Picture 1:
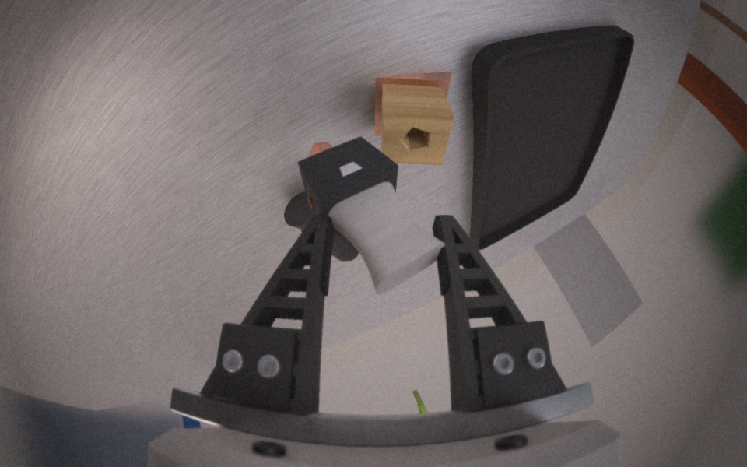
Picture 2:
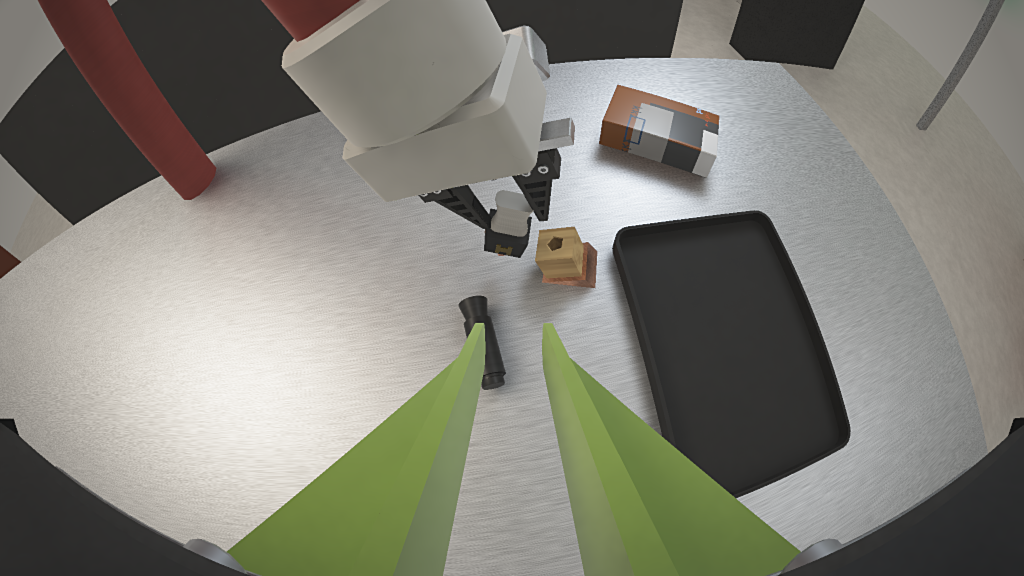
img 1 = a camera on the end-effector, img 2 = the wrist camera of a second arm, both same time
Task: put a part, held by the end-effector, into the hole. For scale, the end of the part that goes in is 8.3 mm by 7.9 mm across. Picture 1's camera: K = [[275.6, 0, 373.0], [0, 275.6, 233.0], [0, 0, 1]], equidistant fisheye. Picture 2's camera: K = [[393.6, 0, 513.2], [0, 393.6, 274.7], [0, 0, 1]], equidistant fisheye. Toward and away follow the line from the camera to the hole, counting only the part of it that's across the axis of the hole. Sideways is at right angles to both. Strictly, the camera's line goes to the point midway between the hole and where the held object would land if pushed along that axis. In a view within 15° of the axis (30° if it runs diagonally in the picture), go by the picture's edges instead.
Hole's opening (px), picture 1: (416, 140)
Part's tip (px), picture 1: (319, 150)
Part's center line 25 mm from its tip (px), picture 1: (354, 195)
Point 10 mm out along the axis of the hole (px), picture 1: (419, 158)
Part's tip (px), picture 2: (501, 251)
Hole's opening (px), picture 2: (555, 243)
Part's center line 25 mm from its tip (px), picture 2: (507, 229)
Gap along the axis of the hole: 0.20 cm
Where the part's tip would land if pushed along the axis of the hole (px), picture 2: (503, 252)
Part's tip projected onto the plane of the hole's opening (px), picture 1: (319, 147)

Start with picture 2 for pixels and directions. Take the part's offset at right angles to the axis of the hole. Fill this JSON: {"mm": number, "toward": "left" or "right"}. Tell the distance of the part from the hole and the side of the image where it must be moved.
{"mm": 29.1, "toward": "right"}

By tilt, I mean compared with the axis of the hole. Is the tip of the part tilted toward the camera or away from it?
away

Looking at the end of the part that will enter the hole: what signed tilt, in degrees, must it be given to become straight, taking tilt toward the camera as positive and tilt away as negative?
21°

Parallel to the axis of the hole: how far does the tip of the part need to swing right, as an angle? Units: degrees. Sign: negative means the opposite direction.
+25

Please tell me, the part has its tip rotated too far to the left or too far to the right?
Too far to the left.

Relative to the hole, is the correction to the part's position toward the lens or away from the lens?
Toward the lens

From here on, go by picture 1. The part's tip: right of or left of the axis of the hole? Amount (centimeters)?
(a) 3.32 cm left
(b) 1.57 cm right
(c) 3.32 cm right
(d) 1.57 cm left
a

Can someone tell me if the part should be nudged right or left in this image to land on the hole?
It should be nudged right.
